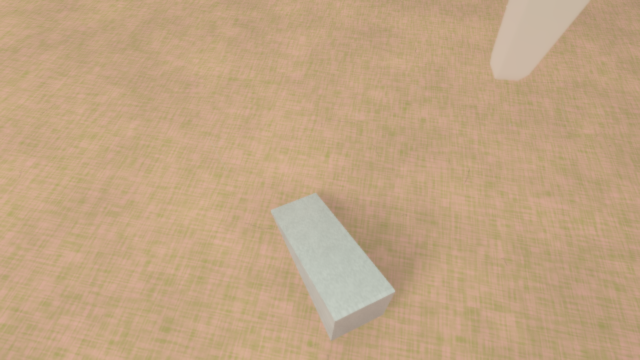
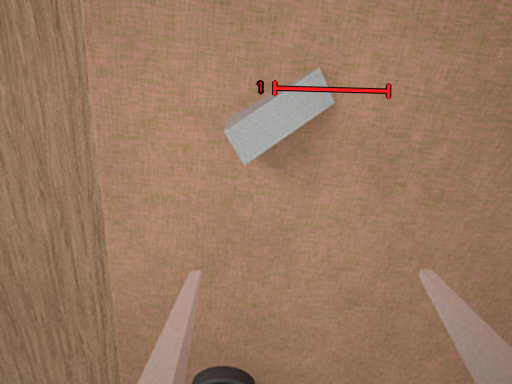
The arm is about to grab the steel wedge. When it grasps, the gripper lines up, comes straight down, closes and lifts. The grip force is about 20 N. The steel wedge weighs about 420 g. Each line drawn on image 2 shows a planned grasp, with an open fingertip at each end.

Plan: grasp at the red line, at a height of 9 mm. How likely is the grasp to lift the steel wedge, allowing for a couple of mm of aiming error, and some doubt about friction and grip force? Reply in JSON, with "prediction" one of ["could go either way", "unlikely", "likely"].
{"prediction": "unlikely"}

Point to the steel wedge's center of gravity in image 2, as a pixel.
(267, 121)
